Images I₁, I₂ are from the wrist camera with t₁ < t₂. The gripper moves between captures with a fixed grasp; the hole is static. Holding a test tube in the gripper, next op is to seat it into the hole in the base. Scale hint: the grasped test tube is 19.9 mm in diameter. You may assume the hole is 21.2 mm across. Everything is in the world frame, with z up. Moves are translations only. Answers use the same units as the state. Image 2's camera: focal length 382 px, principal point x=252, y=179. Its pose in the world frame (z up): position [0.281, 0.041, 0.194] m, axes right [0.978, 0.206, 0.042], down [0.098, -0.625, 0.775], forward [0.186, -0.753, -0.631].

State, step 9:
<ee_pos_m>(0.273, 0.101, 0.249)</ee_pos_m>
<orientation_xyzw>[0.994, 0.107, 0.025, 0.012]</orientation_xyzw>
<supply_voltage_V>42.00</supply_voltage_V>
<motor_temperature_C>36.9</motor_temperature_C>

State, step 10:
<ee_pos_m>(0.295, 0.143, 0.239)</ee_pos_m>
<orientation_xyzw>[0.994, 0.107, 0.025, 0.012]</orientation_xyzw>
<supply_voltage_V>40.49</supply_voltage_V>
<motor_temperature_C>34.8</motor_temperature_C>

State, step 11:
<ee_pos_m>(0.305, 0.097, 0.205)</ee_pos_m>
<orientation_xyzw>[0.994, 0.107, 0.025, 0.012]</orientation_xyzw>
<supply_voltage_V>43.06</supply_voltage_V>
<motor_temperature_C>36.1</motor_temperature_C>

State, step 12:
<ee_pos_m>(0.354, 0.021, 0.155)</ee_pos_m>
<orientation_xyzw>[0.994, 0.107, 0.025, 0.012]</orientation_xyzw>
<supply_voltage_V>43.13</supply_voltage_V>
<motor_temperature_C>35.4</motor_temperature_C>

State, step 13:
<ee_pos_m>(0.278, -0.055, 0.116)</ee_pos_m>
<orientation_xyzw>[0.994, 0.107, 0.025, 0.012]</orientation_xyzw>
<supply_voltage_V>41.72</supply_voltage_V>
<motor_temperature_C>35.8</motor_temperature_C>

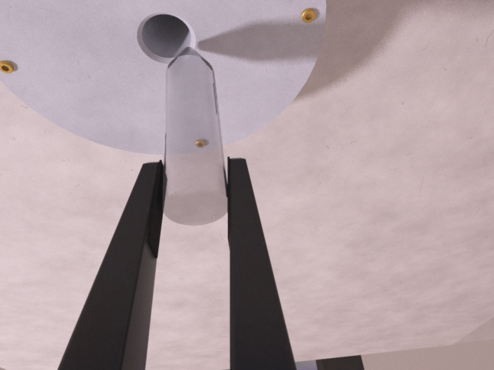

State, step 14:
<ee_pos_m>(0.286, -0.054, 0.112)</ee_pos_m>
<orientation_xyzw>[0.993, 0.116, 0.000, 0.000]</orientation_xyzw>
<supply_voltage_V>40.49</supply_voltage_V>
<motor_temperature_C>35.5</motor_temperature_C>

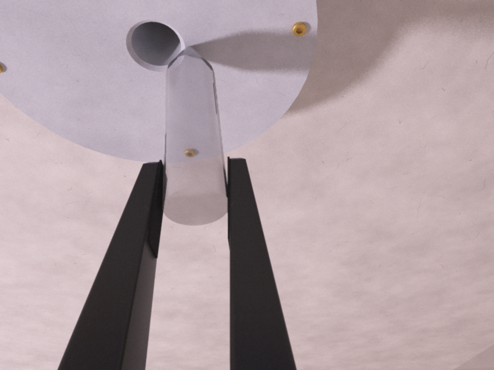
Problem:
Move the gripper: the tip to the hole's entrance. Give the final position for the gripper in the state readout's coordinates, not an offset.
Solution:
(0.272, -0.055, 0.112)

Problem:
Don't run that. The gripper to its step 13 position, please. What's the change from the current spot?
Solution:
(-0.008, -0.001, 0.004)

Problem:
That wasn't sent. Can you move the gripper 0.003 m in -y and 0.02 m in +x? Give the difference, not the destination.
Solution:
(0.020, -0.003, 0.000)
